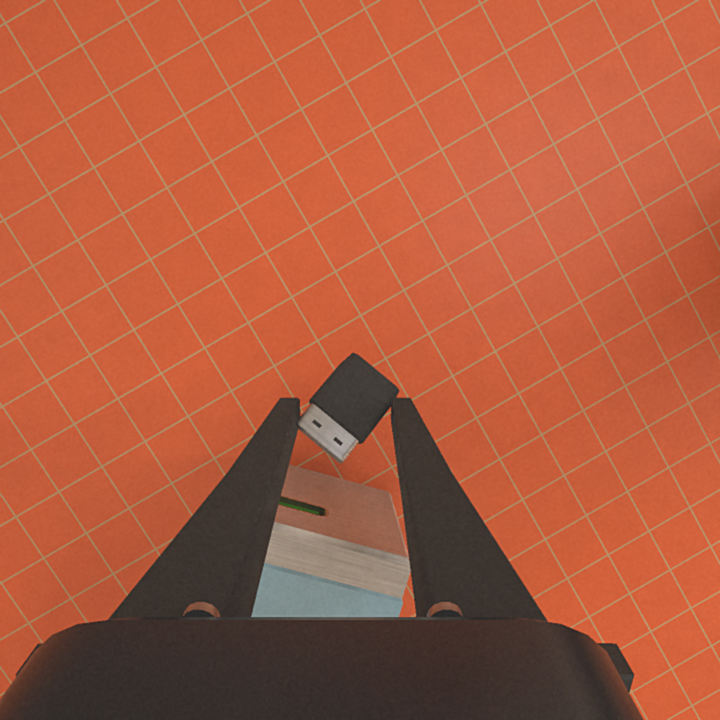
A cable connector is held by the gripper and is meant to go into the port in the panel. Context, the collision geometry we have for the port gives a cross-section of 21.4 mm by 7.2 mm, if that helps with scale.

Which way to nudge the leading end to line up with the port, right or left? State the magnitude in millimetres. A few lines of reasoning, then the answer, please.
Leading end at [317, 443], port at [295, 504]
Gap along the axis ≈ 21.2 mm
Pushed straight in, it lands at [300, 502]
Its miss has a component of 4.4 px right
Scale that way ≈ 2.97 px/mm
Offset = 4.4 / 2.97 = 1.5 mm
Answer: Left, 1.5 mm
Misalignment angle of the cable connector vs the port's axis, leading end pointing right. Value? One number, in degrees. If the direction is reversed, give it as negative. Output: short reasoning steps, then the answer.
Leading end at [317, 443]
30 mm back along its center line: [370, 378]
If it were straight, that would be at [342, 358]
The difference has a component of 33.6 px right
At about 2.89 px/mm, that's 33.6 / 2.89 = 11.6 mm
Its rear end leans asin(11.6 / 30) = 23° that way, so its leading end points left
Answer: -23
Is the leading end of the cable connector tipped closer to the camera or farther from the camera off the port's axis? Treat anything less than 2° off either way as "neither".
Closer
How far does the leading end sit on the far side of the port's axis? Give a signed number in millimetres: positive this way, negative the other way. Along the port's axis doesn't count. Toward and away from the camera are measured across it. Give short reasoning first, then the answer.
Leading end at [317, 443], port at [295, 504]
Gap along the axis ≈ 21.2 mm
Pushed straight in, it lands at [300, 502]
Its miss has a component of 3.2 px farther from the camera
Scale that way ≈ 1.17 px/mm
Offset = 3.2 / 1.17 = 2.7 mm
Answer: 2.7
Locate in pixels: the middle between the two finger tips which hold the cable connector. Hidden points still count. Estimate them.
[345, 408]
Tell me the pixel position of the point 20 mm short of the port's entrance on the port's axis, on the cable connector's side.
[312, 447]
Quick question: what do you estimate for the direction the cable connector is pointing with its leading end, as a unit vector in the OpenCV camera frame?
[-0.60, 0.72, -0.34]
